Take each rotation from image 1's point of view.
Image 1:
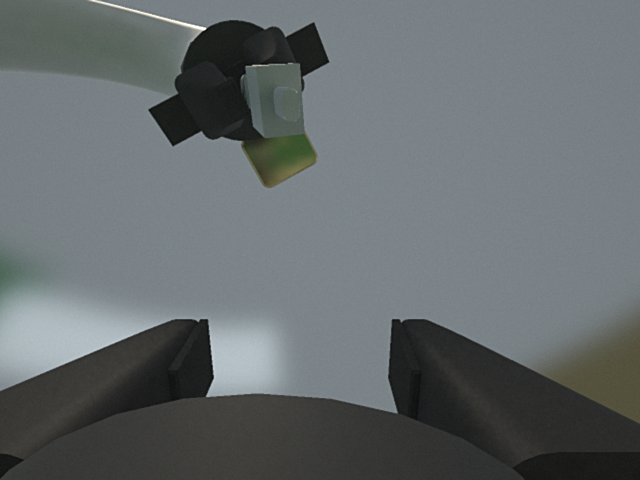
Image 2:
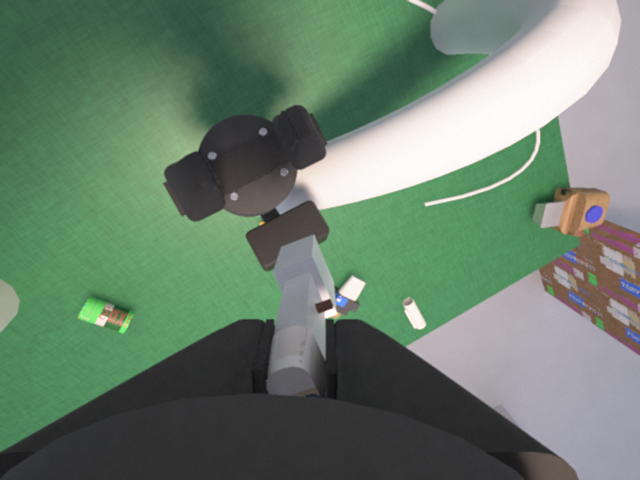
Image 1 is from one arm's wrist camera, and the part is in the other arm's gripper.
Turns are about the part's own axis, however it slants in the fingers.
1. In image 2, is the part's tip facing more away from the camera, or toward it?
away
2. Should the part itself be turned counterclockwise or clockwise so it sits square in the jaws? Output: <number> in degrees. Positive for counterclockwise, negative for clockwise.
21.6
